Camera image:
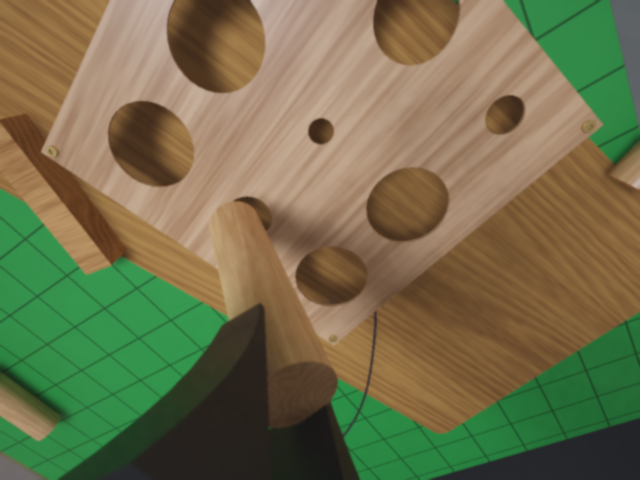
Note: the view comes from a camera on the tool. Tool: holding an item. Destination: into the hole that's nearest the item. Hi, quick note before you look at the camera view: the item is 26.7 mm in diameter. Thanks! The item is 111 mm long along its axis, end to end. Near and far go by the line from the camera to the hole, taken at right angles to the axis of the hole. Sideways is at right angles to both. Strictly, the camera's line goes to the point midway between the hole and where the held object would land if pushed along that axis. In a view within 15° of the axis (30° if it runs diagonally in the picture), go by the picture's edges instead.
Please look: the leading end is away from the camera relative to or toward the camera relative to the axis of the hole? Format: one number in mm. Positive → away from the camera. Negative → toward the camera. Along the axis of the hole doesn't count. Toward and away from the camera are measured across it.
-2.8
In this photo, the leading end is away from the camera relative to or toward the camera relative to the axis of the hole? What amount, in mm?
2.8 mm toward
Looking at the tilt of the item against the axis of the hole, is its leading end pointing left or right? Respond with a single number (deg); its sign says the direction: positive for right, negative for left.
-19.4
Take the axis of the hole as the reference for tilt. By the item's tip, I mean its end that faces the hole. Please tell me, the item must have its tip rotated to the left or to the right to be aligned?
To the right.
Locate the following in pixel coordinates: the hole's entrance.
[249, 217]
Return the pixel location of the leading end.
[234, 224]
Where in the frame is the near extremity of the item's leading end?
[243, 202]
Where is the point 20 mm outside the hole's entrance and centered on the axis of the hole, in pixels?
[242, 233]
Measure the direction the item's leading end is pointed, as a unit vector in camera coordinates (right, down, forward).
[-0.32, -0.47, 0.82]
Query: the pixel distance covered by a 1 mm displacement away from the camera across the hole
1.5
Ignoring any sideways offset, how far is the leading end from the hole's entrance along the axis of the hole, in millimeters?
19.3 mm
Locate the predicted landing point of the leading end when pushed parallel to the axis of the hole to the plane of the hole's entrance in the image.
[241, 209]
